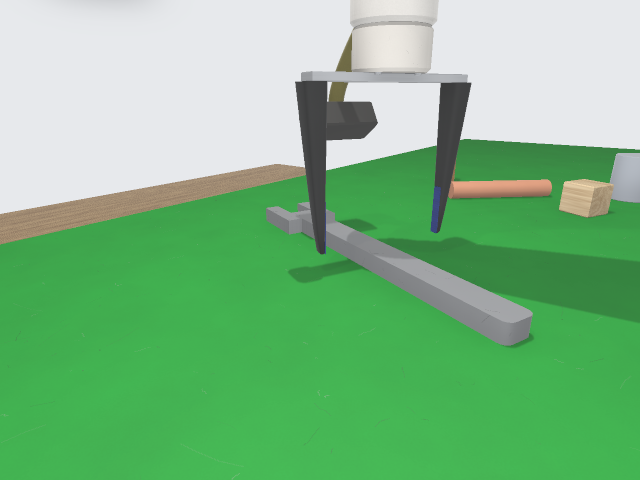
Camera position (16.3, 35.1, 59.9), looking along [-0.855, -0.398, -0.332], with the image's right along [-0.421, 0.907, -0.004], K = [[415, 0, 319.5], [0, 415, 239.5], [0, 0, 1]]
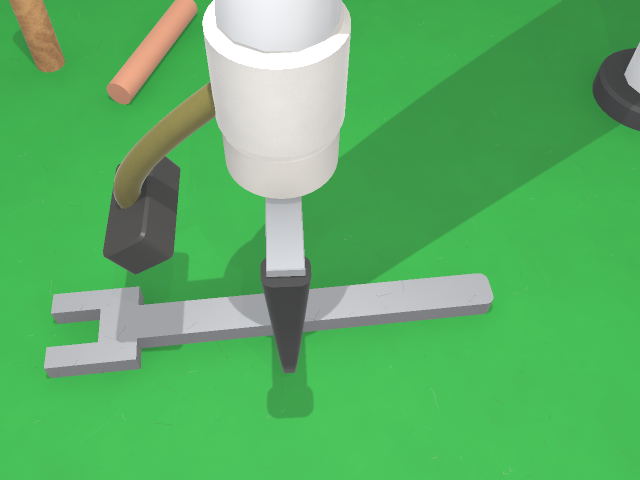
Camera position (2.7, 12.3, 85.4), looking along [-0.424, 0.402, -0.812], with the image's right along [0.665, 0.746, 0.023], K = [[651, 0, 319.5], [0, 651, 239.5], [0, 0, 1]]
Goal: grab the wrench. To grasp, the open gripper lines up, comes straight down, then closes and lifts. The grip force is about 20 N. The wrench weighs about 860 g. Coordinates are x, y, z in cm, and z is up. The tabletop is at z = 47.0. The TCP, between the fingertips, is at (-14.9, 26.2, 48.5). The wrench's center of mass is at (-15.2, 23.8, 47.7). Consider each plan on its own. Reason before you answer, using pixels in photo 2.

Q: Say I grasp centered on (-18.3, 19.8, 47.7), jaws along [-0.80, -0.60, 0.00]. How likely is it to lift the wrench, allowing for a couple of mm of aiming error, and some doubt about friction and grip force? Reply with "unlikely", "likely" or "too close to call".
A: Open fingertips: (100, 304) and (258, 334)
Their height above the table: 0.7 cm
Way in: a finger hits the wrench at (94, 303).
Answer: unlikely

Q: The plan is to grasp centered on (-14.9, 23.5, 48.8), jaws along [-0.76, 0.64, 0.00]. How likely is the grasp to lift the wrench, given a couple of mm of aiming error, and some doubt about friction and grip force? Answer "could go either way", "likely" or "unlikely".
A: Open fingertips: (256, 244) and (251, 392)
Their height above the table: 1.8 cm
Way in: clear.
Between the pads: nothing. They close 0.4 cm short of it.
Answer: unlikely

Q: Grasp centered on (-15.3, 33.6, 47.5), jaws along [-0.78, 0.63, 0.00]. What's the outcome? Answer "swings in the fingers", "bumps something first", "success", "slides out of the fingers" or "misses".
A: Open fingertips: (356, 180) and (370, 301)
Their height above the table: 0.5 cm
Way in: a finger hits the wrench at (366, 295).
Answer: bumps something first

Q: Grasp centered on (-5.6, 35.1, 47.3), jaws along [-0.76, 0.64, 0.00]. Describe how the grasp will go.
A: Open fingertips: (466, 249) and (493, 390)
Their height above the table: 0.3 cm
Way in: clear.
The fingers overlap it by 1.1 cm from their tips.
Width at the pads: 2.4 cm
Once gripped, the pads press on it head-on.
Weight: about 860 g
Center of mass: (256, 315), 14.9 cm horizontally from the middle of where it's gripped
That's more twist than the pads can resist.
Answer: It swings in the fingers, since they grip too far from its center of mass.
